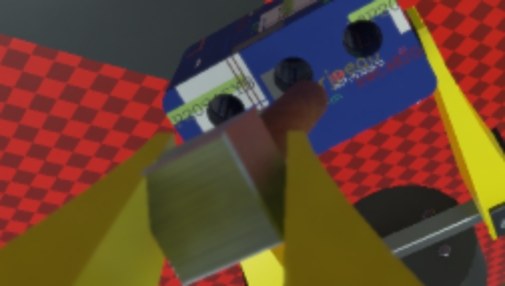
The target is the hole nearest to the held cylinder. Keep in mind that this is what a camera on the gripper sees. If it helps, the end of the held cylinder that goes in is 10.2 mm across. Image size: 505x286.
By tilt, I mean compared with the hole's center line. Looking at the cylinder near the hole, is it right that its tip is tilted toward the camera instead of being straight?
No
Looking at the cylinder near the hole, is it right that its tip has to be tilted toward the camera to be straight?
Yes
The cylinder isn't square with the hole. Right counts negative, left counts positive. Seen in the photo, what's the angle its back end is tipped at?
11°
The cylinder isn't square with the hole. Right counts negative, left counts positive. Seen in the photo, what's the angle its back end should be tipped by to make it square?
-11°
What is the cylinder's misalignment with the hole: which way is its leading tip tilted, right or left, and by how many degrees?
Right, 11 degrees
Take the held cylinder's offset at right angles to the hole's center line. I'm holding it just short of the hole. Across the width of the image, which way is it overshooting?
To the right.
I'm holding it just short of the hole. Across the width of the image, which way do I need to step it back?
To the left.
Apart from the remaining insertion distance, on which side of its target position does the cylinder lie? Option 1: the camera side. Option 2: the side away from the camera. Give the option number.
2
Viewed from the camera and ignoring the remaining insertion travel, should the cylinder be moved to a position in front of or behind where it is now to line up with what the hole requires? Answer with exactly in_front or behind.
in_front
